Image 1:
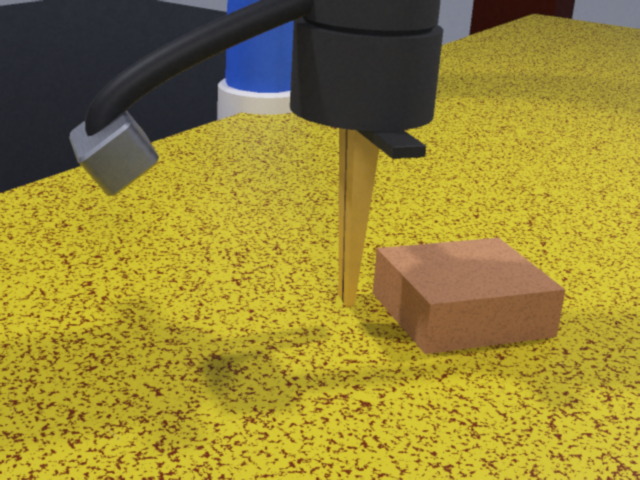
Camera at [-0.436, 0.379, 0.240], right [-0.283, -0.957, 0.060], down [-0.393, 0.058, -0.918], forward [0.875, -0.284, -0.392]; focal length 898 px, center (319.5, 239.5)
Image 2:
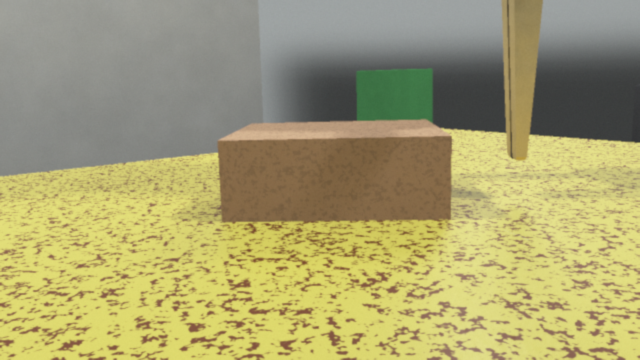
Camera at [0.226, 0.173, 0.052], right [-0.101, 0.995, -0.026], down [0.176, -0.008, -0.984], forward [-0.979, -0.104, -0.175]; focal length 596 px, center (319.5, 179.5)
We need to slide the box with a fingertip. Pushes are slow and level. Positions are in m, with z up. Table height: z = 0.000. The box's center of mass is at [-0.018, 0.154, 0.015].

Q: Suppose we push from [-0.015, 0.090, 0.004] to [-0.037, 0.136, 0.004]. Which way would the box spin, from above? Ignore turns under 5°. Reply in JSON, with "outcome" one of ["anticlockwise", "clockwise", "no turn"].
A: {"outcome": "clockwise"}
